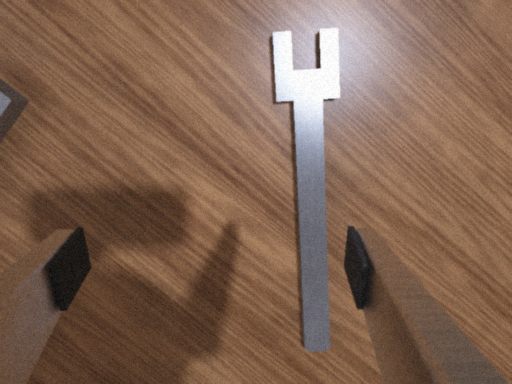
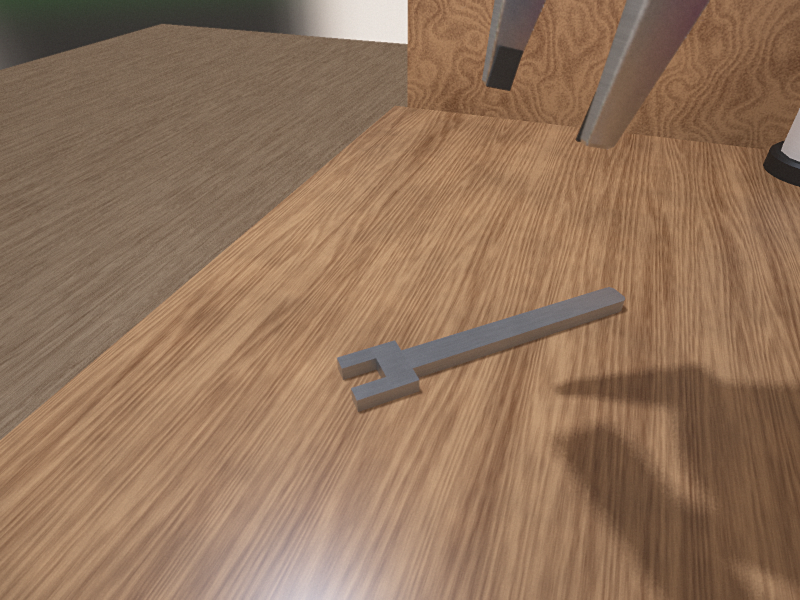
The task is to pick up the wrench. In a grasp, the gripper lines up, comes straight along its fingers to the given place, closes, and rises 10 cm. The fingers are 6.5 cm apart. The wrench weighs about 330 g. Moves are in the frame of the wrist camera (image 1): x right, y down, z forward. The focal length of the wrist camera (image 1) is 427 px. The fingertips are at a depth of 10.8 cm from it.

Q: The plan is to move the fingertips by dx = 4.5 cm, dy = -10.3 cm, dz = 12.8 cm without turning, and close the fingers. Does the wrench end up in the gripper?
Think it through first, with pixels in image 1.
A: Open fingertips: (260, 29) and (378, 29)
Their height above the table: 2.7 cm
Way in: clear.
Between the pads: nothing. They close 1.6 cm short of it.
Answer: No

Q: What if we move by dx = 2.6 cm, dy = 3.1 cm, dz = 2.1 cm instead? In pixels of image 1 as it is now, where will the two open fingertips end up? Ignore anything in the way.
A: (202, 341) and (417, 340)

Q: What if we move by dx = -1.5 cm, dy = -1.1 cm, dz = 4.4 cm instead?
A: (94, 200) and (277, 199)

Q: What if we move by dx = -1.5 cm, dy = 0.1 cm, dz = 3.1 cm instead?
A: (77, 237) and (278, 237)

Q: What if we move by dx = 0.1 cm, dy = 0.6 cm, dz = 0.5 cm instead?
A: (100, 267) and (345, 266)
